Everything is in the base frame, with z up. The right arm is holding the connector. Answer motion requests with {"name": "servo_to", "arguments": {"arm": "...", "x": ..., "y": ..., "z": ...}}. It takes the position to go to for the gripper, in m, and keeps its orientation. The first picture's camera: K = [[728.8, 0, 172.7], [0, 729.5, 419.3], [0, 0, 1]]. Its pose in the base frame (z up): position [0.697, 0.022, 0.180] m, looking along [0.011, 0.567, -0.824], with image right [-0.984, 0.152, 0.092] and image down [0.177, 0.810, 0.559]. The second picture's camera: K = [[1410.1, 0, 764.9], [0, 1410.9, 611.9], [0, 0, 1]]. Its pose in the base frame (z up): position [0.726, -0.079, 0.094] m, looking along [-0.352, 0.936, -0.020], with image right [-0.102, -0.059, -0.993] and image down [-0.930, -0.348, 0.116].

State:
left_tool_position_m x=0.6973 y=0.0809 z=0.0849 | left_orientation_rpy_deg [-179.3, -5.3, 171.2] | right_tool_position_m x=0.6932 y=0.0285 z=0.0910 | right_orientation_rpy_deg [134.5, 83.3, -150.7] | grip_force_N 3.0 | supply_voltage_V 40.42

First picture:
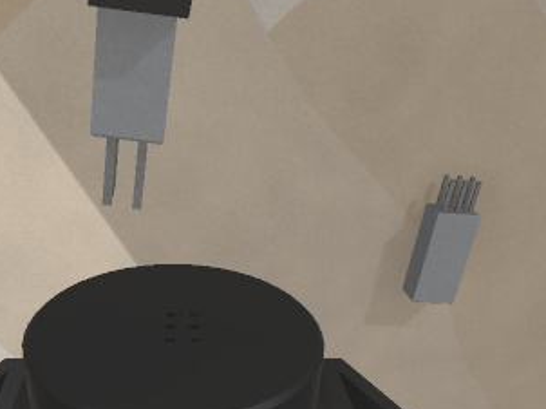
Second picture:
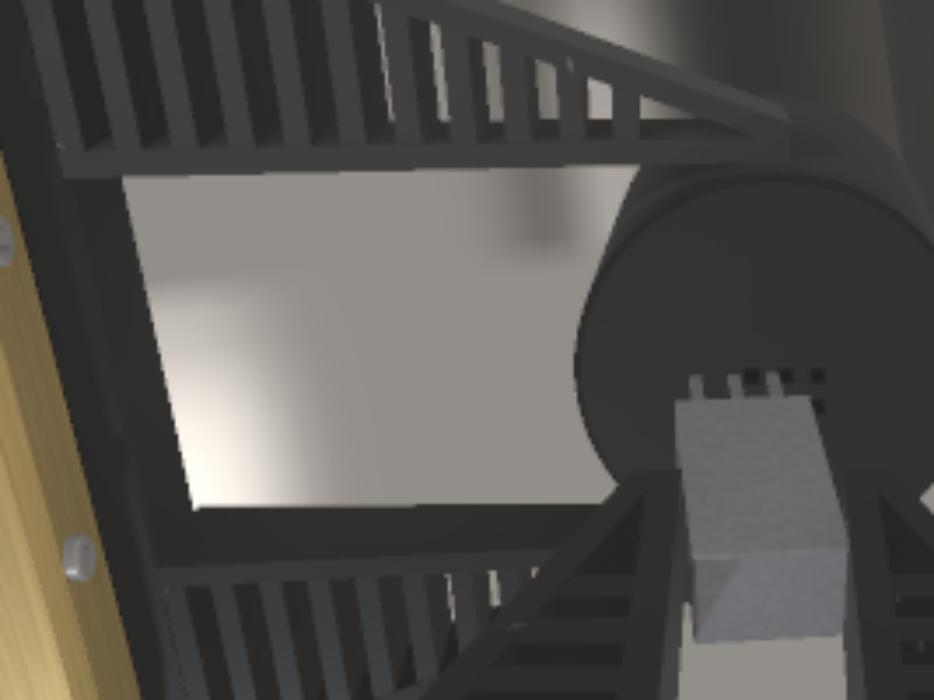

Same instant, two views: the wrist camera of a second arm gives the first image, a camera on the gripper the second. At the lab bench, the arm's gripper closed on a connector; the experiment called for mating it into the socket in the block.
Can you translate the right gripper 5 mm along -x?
{"name": "servo_to", "arguments": {"arm": "right", "x": 0.6882, "y": 0.0285, "z": 0.0910}}
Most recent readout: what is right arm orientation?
[134.5, 83.3, -150.7]
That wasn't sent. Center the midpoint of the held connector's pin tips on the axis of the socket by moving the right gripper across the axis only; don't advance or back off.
{"name": "servo_to", "arguments": {"arm": "right", "x": 0.6855, "y": 0.0293, "z": 0.0867}}
